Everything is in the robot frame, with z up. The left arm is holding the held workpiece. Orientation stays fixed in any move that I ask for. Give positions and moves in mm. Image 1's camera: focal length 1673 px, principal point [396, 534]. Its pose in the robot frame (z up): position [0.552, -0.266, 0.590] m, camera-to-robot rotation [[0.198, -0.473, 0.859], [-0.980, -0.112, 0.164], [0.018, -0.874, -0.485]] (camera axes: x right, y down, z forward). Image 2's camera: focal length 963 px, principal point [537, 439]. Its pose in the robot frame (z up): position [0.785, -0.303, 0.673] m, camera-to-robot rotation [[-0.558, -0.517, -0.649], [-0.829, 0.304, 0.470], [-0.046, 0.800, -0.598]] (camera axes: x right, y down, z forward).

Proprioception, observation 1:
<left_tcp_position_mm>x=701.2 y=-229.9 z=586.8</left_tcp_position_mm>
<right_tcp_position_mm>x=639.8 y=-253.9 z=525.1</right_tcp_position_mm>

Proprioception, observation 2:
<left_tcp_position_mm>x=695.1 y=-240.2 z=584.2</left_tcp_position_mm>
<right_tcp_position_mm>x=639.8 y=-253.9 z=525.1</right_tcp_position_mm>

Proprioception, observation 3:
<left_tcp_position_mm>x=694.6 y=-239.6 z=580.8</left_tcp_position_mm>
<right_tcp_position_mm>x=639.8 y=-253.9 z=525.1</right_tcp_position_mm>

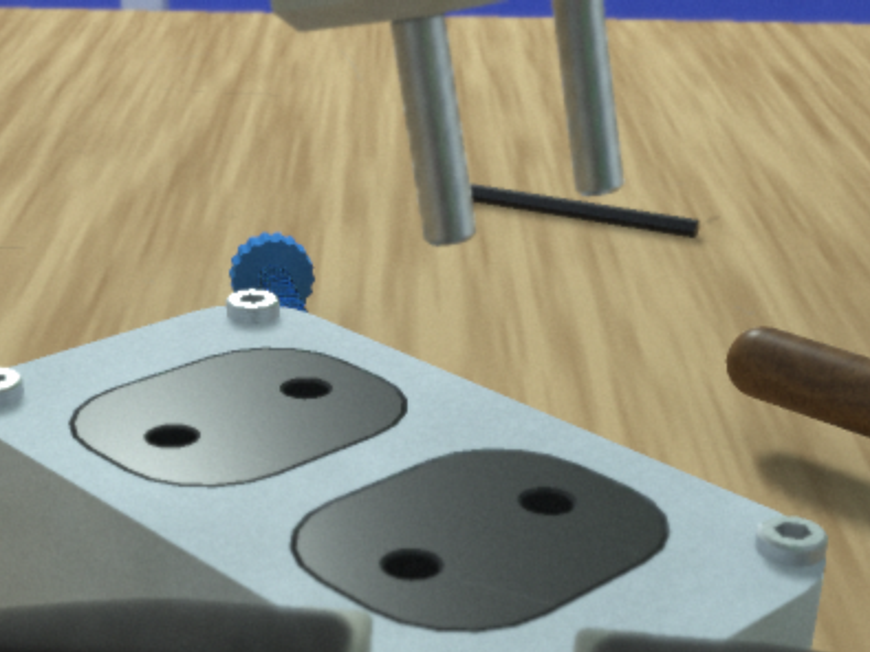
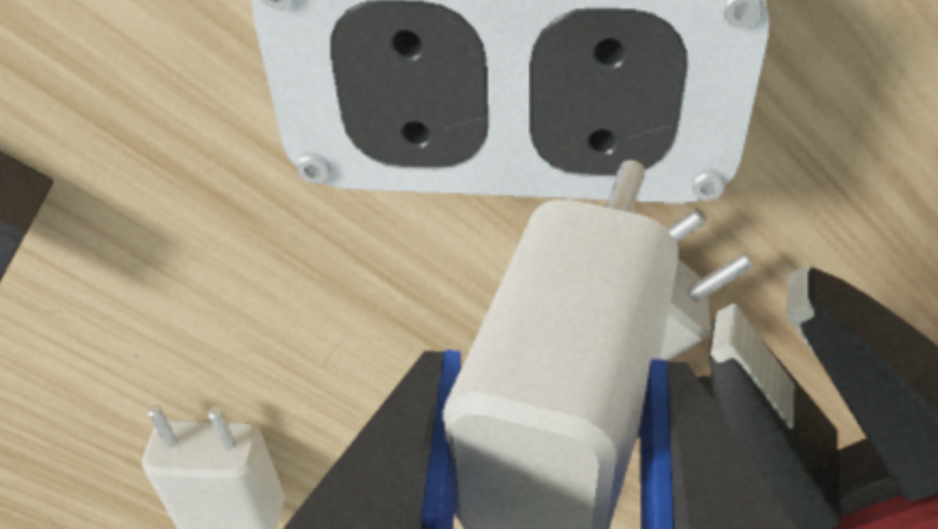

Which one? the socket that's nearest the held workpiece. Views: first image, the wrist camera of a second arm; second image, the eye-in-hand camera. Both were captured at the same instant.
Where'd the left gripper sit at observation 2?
x=695.1 y=-240.2 z=584.2
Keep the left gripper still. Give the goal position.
x=694.6 y=-239.6 z=580.8
